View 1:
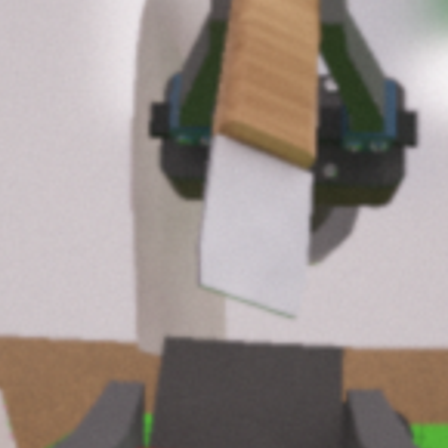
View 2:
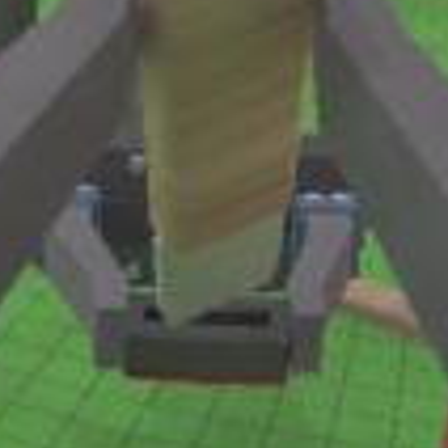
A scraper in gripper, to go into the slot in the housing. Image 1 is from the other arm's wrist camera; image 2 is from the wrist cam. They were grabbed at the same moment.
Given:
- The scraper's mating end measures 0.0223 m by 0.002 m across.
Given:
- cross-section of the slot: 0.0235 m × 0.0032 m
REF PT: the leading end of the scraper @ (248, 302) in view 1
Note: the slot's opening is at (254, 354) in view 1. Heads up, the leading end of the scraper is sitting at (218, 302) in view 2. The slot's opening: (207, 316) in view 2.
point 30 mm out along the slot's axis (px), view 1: (265, 217)
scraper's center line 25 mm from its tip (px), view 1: (259, 192)
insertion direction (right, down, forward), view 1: [-0.10, 0.78, -0.62]
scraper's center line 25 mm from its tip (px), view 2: (220, 239)
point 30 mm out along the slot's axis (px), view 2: (209, 254)
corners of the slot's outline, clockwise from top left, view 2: (145, 305), (271, 311), (270, 327), (143, 320)
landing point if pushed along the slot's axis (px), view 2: (217, 323)
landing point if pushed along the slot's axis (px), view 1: (243, 357)

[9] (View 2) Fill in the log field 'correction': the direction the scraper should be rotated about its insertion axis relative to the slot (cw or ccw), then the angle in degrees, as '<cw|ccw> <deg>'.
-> cw 31

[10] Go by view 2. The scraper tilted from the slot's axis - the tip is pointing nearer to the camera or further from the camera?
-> nearer

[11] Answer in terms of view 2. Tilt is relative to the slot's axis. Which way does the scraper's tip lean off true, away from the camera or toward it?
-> Toward

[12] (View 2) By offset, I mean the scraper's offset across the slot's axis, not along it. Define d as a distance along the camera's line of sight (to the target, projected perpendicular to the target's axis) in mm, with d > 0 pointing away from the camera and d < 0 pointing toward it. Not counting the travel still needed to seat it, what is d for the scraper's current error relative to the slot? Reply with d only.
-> -1.4

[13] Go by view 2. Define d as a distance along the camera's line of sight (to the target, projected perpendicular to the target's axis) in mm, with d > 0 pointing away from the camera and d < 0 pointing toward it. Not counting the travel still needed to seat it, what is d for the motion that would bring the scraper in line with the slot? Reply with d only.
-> 1.4
